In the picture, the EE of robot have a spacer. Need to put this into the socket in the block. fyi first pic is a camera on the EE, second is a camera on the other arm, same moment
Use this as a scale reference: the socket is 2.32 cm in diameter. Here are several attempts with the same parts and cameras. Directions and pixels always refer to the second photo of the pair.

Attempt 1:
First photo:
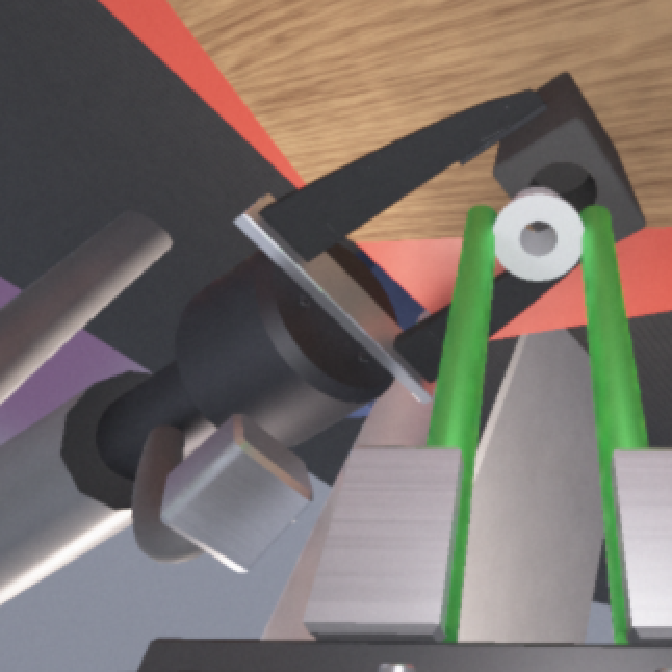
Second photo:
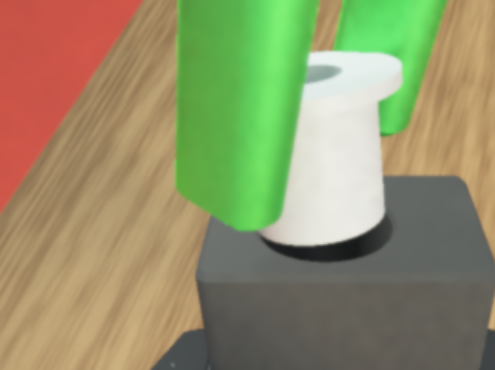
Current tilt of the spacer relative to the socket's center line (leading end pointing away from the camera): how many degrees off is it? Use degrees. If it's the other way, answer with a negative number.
-6
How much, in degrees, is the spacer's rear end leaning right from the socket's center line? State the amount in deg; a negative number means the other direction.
-6
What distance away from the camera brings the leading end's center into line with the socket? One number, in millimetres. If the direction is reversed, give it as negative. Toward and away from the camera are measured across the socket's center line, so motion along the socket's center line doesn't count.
9.7
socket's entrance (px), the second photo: (325,222)
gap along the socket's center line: 7.1 mm

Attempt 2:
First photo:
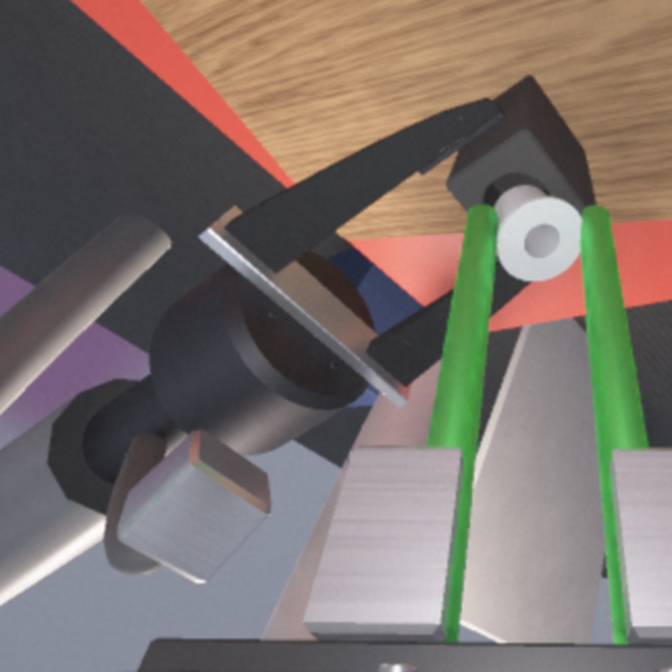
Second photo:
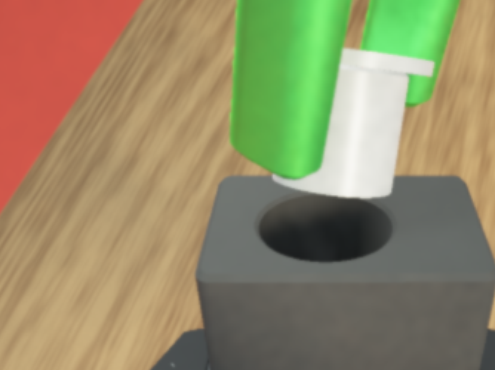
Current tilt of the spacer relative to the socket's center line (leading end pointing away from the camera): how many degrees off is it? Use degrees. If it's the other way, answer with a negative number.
-18
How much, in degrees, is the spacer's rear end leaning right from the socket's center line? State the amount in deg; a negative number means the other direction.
7
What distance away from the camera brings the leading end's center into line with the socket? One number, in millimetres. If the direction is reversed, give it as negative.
-1.7
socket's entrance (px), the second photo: (325,222)
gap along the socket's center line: 6.4 mm

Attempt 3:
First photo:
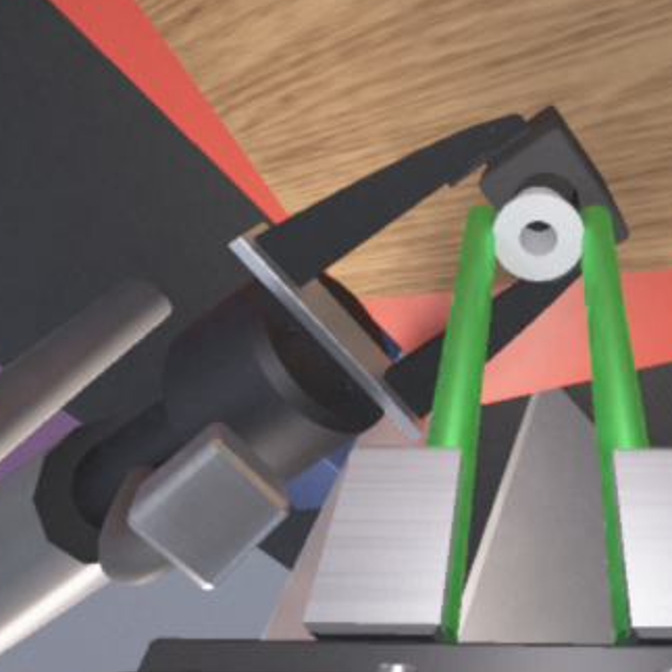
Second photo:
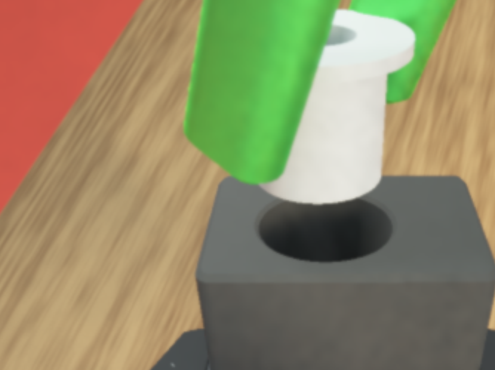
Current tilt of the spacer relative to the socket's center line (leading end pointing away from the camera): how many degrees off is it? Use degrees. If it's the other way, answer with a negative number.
0
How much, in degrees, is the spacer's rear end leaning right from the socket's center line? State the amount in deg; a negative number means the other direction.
0
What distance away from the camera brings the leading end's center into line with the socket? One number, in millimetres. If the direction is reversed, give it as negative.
2.6
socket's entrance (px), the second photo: (325,222)
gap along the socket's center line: 10.6 mm

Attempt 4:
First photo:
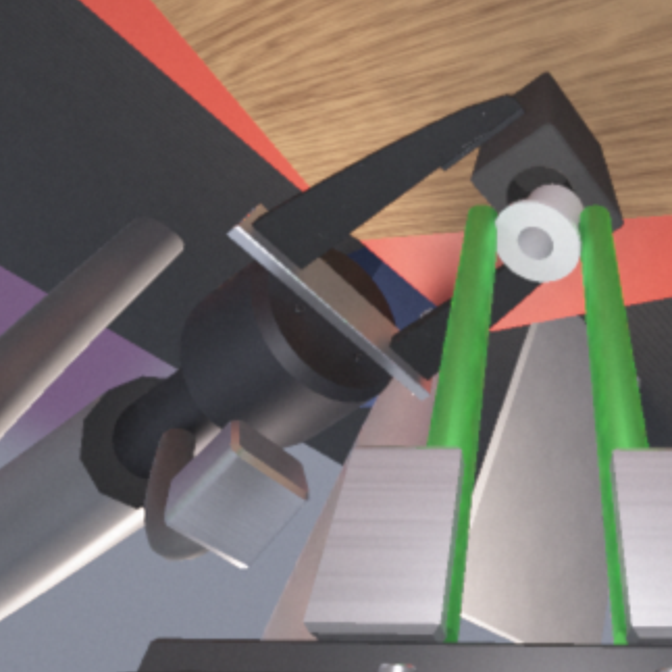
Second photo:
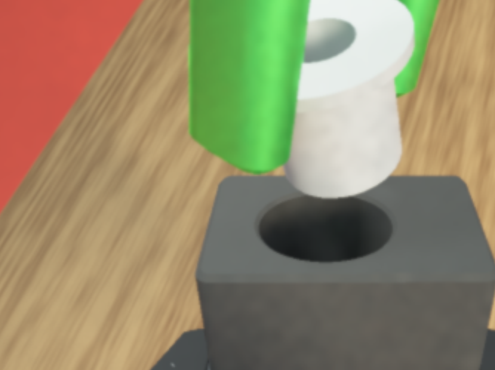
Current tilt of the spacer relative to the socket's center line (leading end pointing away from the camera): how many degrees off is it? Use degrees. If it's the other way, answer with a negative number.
14
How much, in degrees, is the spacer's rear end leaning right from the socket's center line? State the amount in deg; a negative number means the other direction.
-10
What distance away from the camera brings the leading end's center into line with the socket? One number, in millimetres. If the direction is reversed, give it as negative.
-3.9
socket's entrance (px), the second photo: (325,222)
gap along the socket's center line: 10.5 mm
